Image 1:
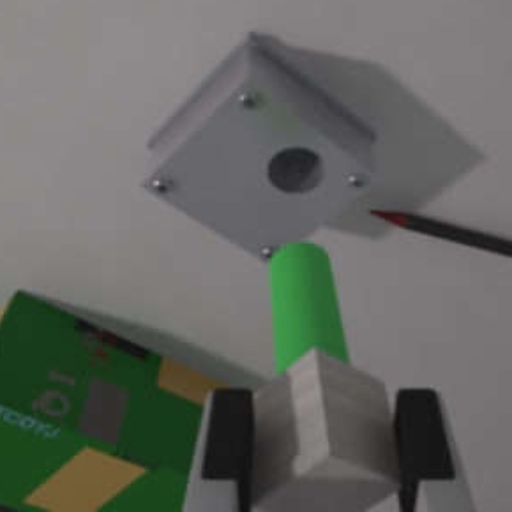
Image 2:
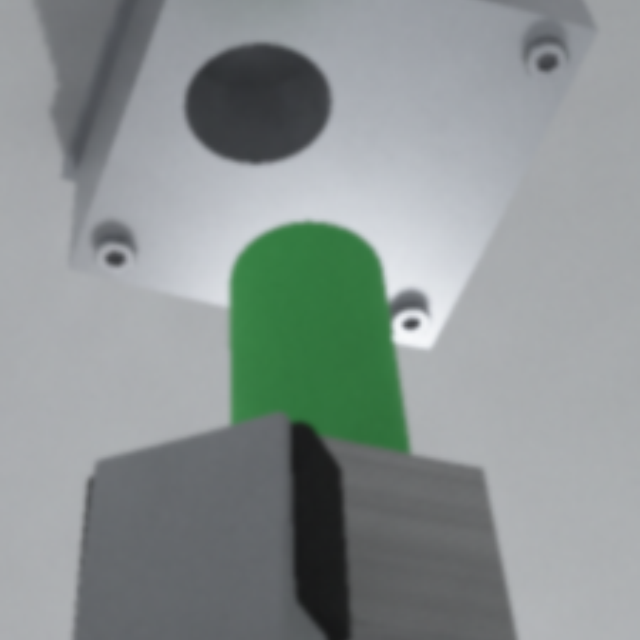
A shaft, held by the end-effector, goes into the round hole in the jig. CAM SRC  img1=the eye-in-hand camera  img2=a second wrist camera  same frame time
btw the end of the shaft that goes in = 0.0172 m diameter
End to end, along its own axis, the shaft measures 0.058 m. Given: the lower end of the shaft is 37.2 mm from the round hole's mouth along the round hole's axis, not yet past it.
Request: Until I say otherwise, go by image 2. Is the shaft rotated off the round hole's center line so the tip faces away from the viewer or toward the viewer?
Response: away
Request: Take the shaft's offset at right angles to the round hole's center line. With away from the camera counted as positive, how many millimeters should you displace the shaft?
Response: 1 mm
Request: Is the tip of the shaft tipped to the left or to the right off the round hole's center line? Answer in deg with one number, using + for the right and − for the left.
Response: +1.2
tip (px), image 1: (299,264)
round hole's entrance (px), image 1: (296,171)
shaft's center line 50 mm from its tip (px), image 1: (324,452)
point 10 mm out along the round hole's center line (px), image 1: (297,190)
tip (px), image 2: (307,283)
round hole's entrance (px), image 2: (258,105)
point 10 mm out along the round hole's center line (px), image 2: (262,150)
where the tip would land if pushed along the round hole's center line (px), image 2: (285,96)
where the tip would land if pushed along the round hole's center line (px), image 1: (295,180)
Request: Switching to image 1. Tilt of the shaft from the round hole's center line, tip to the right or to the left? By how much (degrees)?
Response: left, 3.6°
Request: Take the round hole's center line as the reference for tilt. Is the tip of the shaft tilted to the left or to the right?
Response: The tip is tilted to the left.
